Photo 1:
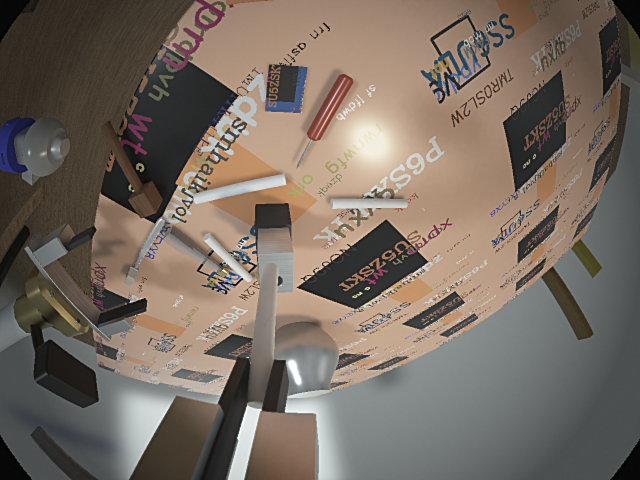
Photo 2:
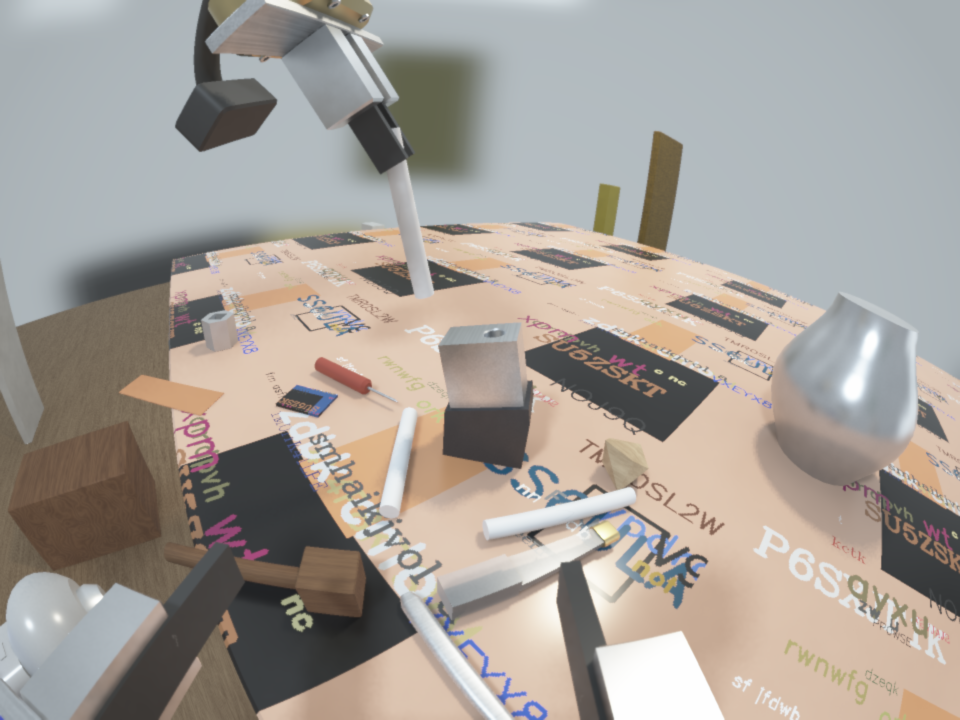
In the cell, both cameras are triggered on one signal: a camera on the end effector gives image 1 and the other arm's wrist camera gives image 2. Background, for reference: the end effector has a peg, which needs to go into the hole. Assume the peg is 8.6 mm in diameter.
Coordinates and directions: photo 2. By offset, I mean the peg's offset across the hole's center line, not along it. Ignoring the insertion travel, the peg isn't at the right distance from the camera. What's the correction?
Bring it closer to the camera.
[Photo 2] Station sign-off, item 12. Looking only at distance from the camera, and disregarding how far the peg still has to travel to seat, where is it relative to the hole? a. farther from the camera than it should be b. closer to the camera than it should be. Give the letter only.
a
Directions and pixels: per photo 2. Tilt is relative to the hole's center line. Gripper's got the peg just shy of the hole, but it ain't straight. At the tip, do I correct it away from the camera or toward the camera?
Toward
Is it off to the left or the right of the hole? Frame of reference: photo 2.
left
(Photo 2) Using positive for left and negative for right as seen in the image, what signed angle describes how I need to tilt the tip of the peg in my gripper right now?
2°
